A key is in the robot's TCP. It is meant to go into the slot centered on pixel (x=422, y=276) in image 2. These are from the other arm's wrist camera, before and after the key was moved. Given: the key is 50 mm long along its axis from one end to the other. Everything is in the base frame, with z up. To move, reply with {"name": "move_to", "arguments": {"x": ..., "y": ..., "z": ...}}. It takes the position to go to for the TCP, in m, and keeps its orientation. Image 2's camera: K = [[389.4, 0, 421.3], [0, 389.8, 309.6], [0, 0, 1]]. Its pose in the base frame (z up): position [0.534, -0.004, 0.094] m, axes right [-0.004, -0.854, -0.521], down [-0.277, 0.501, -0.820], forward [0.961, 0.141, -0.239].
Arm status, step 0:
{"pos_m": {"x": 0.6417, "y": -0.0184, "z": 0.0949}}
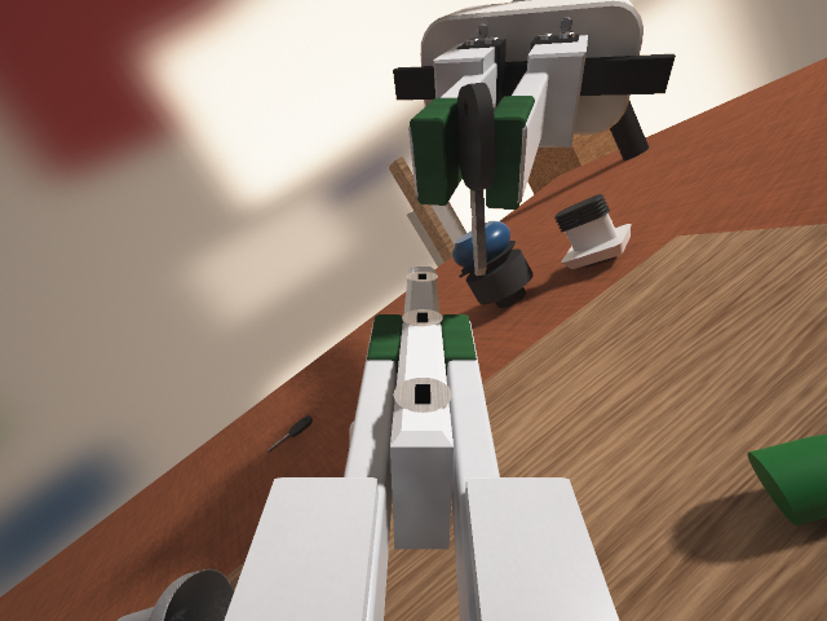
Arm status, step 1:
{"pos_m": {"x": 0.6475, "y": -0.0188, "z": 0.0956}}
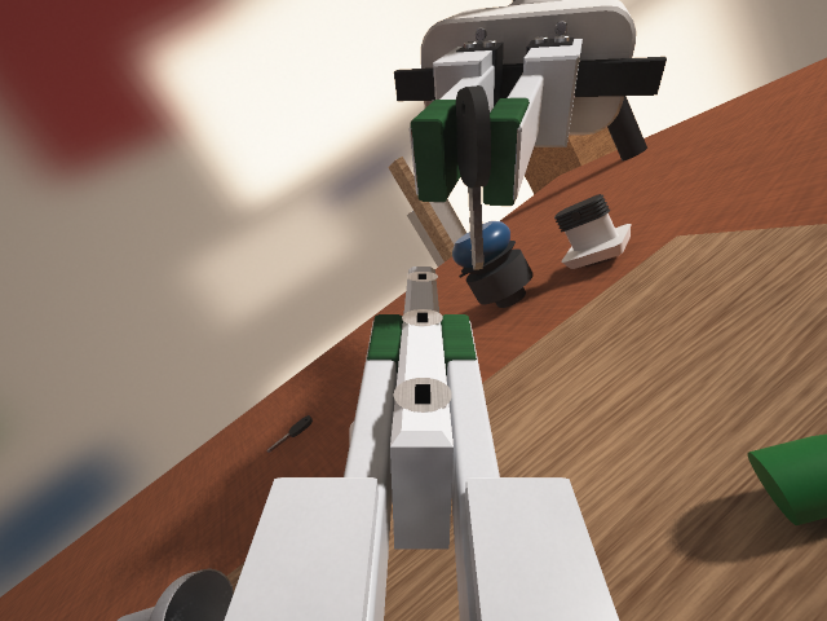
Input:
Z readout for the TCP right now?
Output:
0.0956
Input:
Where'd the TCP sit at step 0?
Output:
{"x": 0.6417, "y": -0.0184, "z": 0.0949}
